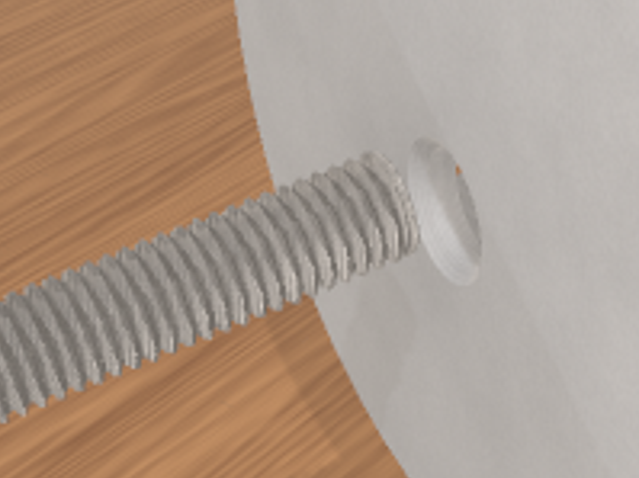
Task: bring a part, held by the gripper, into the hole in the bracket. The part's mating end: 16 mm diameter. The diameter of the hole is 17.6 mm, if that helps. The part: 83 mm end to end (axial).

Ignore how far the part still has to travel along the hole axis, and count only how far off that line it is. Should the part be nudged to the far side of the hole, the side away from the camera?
No
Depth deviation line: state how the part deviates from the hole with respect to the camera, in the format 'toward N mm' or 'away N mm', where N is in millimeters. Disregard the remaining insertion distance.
away 2.0 mm
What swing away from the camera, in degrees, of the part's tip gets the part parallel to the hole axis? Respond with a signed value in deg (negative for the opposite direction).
3
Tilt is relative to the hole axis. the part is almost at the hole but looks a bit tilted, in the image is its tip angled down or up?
its tip is angled up.
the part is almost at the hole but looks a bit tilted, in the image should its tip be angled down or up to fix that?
its tip should be angled down.
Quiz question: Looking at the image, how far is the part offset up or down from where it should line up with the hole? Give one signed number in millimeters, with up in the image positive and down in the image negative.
+3.2 mm
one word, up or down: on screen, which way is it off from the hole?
up
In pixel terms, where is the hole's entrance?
(443, 211)
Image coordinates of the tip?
(394, 202)
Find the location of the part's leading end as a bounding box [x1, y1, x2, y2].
[369, 153, 419, 251]
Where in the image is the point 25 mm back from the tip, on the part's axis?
(228, 268)
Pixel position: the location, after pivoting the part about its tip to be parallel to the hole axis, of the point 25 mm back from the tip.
(226, 252)
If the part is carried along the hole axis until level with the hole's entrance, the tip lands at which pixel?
(431, 191)
